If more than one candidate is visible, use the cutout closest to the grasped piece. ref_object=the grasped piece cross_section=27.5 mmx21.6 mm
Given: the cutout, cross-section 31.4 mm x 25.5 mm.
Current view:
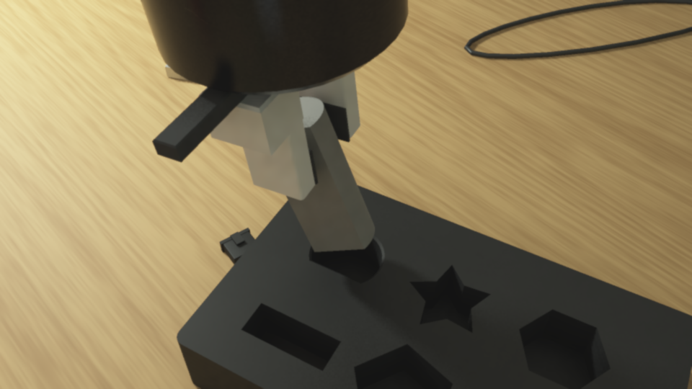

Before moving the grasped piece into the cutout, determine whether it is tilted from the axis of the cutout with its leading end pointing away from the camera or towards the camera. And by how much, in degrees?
9° towards
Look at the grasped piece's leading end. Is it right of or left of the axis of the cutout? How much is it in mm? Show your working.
Leading end at (343, 237), cutout at (346, 254)
Gap along the axis ≈ 15.4 mm
Pushed straight in, it lands at (343, 259)
Its miss has a component of 3.0 px left
Scale that way ≈ 2.27 px/mm
Offset = 3.0 / 2.27 = 1.3 mm
Answer: 1.3 mm left
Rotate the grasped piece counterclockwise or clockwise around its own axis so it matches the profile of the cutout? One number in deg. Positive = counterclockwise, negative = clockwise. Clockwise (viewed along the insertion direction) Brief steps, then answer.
Across its leading end, its midline runs from (314, 239) to (373, 234)
Matched to the cutout, that would run from (317, 233) to (370, 241)
So it's rolled about 15° counterclockwise
Answer: -15
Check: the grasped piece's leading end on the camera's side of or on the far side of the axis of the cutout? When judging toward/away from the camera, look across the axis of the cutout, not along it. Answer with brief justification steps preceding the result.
Leading end at (343, 237), cutout at (346, 254)
Gap along the axis ≈ 15.4 mm
Pushed straight in, it lands at (343, 259)
Its miss has a component of 4.9 px towards the camera
Scale that way ≈ 1.8 px/mm
Offset = 4.9 / 1.8 = 2.7 mm
Answer: camera's side
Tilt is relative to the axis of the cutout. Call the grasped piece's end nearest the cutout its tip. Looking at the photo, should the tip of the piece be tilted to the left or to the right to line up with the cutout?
To the left.
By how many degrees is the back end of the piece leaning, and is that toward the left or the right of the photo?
19°, toward the left.
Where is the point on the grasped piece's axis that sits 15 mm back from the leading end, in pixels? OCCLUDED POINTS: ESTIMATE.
(331, 211)
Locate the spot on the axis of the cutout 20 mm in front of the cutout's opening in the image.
(346, 225)
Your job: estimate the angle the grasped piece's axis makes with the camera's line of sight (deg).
51
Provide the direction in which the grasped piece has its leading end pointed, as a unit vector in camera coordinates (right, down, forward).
[0.33, 0.74, 0.58]
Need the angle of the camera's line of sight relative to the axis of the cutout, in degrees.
38
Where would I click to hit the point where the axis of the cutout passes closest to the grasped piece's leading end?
(346, 232)
